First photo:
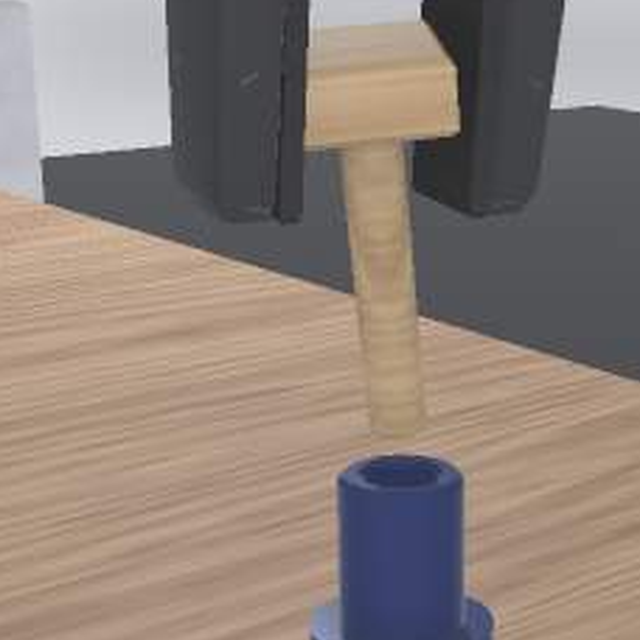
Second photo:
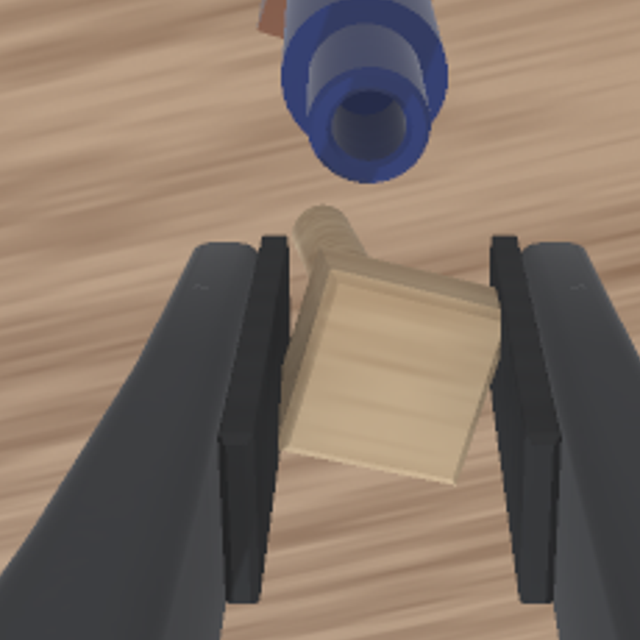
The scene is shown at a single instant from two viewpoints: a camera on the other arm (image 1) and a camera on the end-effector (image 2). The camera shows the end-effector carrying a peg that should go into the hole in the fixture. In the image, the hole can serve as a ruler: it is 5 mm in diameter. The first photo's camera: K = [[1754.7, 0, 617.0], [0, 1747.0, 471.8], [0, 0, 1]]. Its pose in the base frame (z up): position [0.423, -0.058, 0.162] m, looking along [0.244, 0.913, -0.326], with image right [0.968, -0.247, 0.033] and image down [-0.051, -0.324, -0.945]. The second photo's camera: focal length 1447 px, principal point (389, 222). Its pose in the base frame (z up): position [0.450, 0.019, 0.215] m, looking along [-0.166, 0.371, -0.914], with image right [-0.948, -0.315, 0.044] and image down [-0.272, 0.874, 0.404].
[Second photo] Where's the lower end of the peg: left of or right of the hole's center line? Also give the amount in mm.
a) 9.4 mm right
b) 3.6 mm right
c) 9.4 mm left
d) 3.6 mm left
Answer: d
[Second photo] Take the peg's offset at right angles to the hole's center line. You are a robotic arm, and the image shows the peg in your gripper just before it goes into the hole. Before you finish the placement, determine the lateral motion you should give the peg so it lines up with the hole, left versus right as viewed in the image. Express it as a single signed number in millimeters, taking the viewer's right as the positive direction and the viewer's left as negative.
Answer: +3.6 mm
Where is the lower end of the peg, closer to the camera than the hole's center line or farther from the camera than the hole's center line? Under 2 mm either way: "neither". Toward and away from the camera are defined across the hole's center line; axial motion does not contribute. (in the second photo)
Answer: Farther
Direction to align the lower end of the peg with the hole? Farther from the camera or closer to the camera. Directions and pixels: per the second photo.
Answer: Closer
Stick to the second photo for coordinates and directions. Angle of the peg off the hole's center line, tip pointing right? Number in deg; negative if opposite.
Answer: -9
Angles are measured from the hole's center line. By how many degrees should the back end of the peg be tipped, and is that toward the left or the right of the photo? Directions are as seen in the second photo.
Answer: 9°, toward the left.
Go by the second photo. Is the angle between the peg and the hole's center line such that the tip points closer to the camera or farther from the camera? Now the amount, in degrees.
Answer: 7 degrees farther
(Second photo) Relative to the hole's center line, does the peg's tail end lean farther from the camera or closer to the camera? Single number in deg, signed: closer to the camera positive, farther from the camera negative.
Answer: 7
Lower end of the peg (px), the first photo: (398, 428)
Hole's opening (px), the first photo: (400, 472)
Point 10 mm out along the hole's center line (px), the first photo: (399, 324)
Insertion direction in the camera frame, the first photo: [-0.03, 0.94, 0.33]
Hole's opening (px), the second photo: (369, 128)
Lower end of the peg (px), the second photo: (320, 231)
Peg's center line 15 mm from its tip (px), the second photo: (357, 304)
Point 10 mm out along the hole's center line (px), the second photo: (374, 185)
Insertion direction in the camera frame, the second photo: [-0.04, -0.40, 0.91]
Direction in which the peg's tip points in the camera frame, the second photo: [-0.19, -0.28, 0.94]
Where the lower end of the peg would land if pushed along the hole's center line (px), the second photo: (320, 228)
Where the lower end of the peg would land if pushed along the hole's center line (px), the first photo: (398, 435)
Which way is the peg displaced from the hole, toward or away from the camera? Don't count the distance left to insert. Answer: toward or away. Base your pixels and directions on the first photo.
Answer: away
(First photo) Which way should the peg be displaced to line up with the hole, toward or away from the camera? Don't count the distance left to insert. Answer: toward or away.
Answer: toward
